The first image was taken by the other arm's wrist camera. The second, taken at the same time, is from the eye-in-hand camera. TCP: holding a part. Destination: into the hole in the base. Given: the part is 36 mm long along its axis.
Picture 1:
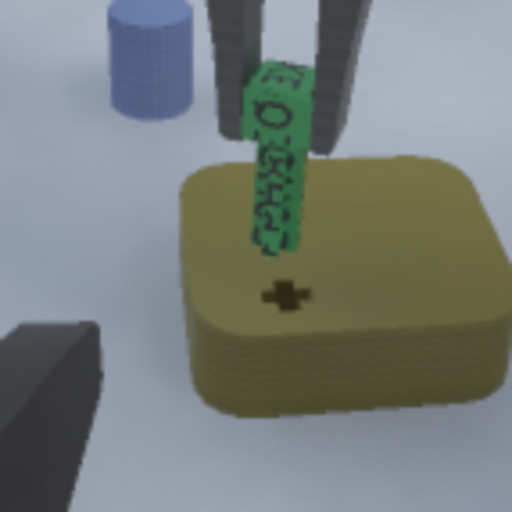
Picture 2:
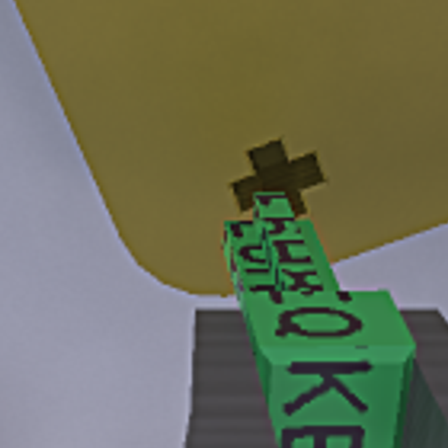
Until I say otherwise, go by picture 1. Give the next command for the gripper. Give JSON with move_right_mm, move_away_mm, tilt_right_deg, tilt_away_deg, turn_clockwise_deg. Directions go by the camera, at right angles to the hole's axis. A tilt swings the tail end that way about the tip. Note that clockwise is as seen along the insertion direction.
{"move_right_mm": 2.7, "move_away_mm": -0.4, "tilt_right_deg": -2, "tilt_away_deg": -2, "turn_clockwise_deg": -23}
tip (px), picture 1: (274, 245)
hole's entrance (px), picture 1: (286, 294)
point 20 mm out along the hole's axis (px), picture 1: (290, 209)
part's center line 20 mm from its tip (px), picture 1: (282, 155)
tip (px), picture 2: (266, 232)
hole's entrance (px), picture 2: (278, 184)
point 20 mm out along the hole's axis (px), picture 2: (304, 271)
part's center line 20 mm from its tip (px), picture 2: (298, 324)
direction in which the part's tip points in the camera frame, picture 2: [-0.03, -0.50, 0.86]
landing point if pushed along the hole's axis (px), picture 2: (253, 186)
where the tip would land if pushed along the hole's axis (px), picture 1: (272, 292)
